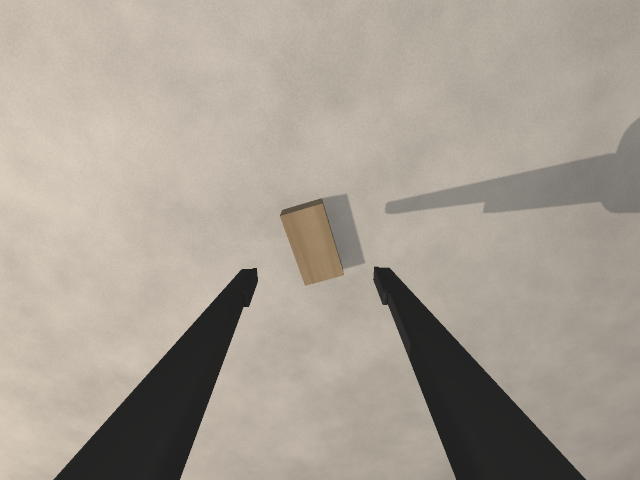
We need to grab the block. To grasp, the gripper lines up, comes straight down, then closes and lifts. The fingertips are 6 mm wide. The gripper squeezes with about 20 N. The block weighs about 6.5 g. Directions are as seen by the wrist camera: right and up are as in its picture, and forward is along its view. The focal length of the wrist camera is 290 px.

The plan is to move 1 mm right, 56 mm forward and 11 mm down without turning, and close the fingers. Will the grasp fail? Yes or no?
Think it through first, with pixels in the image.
Open fingertips: (280, 281) and (357, 280)
Their height above the table: 6 mm
Way in: clear.
The fingers overlap it by 5 mm from their tips.
They only catch its edge, so the first finger pushes it aside.
Answer: Yes

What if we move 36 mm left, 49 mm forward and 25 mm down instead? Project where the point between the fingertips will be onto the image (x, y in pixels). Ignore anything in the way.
(252, 309)

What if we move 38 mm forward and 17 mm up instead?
(316, 231)

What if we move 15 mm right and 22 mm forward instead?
(348, 268)

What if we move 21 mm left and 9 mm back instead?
(254, 276)

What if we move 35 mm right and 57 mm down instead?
(406, 423)

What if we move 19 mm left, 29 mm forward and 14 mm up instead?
(276, 238)

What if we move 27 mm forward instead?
(316, 266)

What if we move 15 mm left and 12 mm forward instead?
(281, 270)
